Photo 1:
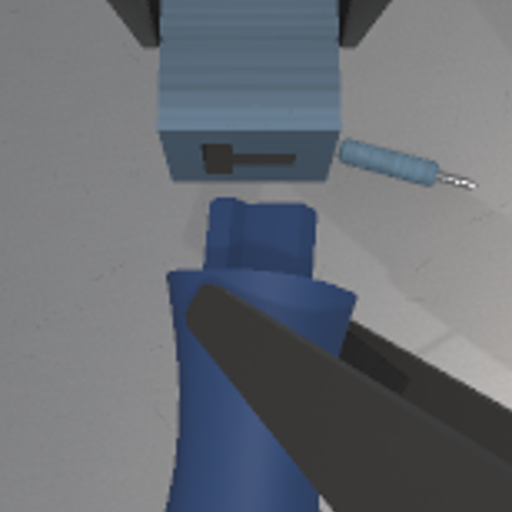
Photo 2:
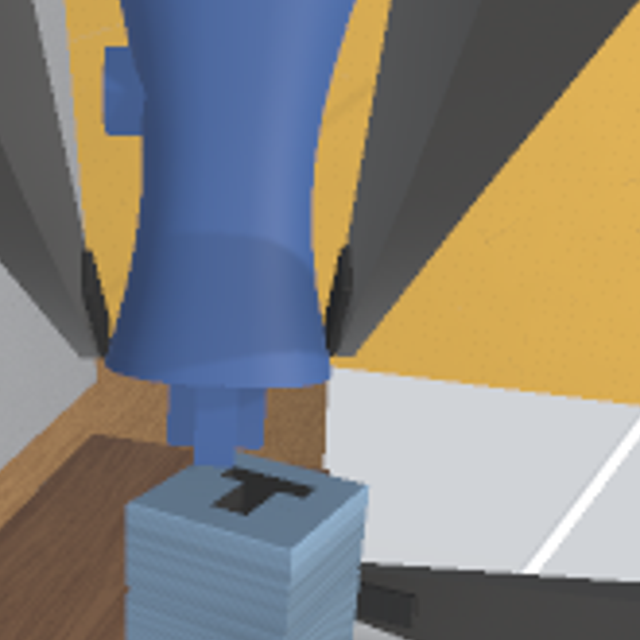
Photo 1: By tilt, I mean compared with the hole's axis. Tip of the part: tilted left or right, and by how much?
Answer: Right by 5.3°
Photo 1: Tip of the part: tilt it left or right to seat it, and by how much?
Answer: Left by 5.3°
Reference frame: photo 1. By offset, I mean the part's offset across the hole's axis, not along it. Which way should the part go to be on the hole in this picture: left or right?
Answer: left
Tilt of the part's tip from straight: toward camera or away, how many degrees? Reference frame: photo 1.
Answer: Toward, 2.5°
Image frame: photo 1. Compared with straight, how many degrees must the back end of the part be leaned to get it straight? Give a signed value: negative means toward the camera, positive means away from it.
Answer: -2.5°
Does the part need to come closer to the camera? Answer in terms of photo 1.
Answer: Yes.
